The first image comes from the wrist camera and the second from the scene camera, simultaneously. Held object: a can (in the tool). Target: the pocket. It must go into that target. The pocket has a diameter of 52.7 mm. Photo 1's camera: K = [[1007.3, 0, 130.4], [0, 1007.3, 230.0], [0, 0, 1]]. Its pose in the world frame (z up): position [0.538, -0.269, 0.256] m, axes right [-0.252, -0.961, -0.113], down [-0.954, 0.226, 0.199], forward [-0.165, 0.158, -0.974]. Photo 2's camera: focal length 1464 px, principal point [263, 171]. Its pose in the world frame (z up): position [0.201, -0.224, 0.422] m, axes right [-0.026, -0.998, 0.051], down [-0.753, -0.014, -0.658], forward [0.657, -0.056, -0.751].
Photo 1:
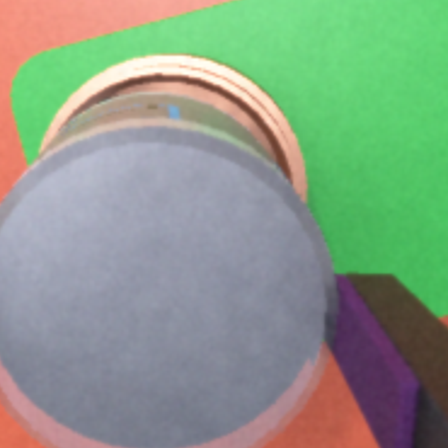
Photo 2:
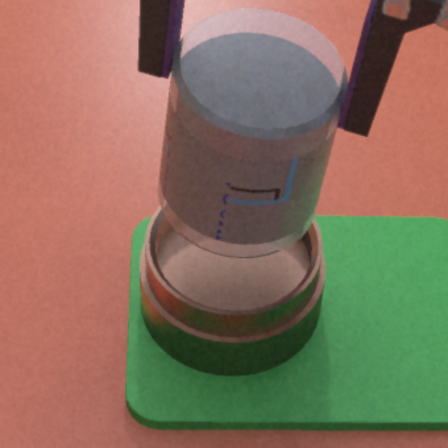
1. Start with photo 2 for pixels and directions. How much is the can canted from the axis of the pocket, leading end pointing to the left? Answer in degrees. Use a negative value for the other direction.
4.6

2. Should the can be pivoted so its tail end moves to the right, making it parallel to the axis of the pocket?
No

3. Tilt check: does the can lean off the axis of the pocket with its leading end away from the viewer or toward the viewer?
Away

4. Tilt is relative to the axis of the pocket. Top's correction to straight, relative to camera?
1.8° away from the camera.

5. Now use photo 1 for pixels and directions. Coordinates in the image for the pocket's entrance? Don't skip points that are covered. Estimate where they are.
[164, 203]

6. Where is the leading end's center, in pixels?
[154, 221]

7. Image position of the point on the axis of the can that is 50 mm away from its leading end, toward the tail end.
[152, 291]

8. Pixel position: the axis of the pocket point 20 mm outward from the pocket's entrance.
[155, 220]

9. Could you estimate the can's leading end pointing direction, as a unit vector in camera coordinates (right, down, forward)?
[0.03, -0.22, 0.98]

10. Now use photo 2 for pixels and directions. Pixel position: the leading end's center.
[237, 196]

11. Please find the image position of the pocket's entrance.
[234, 242]

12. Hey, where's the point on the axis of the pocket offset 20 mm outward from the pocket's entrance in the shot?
[236, 204]

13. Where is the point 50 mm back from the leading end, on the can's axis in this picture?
[256, 93]

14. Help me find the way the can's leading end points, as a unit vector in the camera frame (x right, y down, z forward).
[-0.13, 0.63, 0.77]

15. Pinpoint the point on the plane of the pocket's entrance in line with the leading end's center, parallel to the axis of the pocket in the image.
[234, 241]

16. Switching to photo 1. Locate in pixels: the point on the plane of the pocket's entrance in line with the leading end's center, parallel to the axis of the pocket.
[164, 201]
